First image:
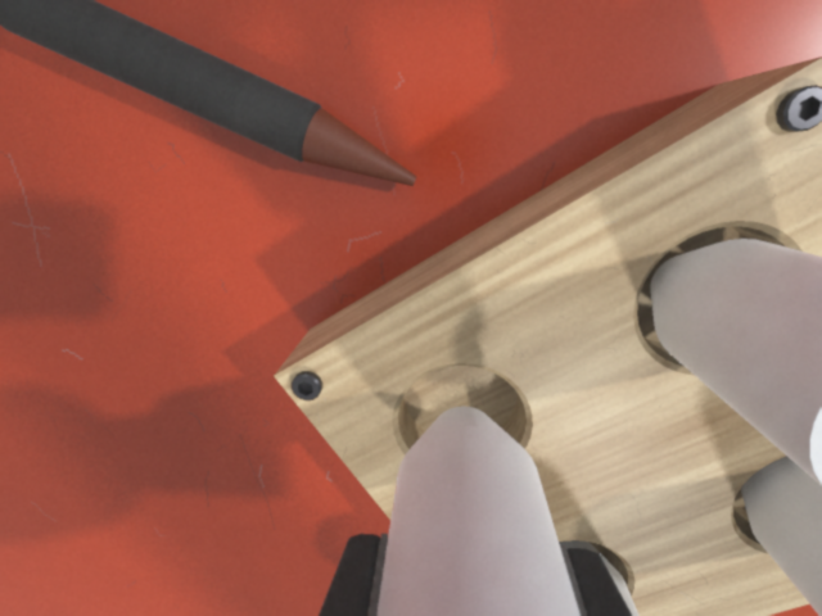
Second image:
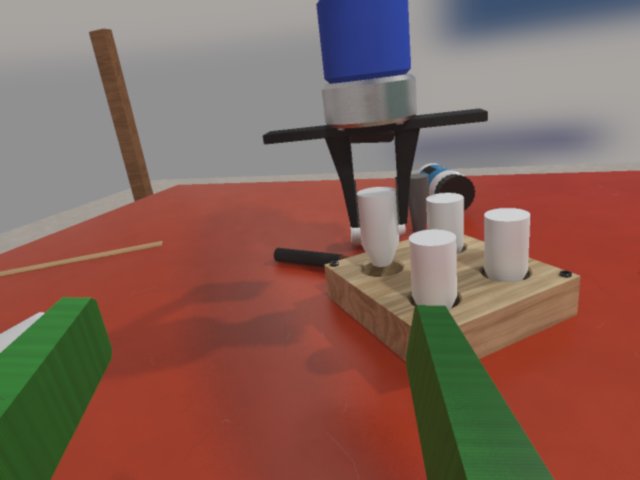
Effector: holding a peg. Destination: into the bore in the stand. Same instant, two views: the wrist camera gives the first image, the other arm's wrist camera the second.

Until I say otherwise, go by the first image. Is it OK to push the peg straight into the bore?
Yes. It's lined up and straight, so slide it straight in.
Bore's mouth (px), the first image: (461, 425)
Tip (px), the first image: (463, 432)
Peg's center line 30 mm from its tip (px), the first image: (472, 561)
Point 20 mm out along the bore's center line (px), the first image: (466, 494)
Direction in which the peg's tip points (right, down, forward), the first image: [0.08, -0.34, 0.94]
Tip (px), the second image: (381, 262)
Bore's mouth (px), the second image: (381, 267)
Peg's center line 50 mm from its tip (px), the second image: (376, 192)
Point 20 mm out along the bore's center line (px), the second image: (379, 240)
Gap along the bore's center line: 3.1 mm
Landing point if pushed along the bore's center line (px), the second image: (382, 267)
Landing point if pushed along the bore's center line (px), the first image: (462, 423)
